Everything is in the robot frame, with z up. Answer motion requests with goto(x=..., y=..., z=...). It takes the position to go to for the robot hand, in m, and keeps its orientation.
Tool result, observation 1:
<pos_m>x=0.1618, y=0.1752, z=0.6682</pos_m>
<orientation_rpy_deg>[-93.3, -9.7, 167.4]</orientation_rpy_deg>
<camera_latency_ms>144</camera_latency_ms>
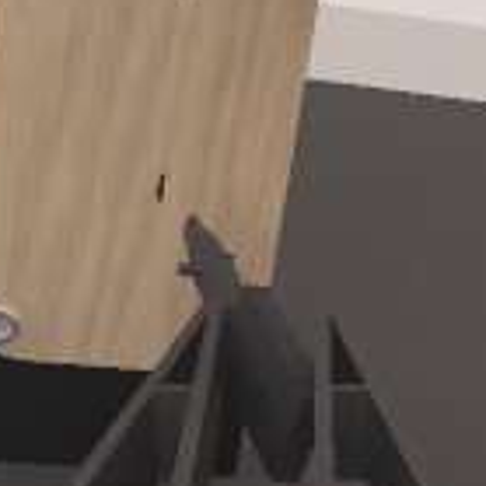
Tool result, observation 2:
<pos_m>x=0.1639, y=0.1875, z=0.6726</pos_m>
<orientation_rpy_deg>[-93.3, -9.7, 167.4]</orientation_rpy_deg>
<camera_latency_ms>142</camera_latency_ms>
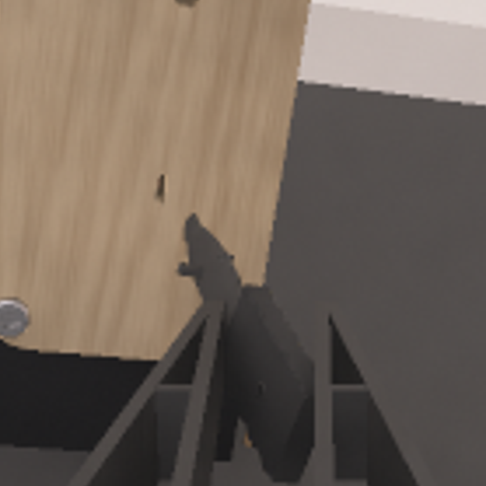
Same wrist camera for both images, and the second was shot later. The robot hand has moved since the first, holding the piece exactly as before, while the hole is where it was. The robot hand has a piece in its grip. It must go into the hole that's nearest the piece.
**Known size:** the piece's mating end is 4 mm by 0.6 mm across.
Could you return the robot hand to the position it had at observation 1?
goto(x=0.1618, y=0.1752, z=0.6682)
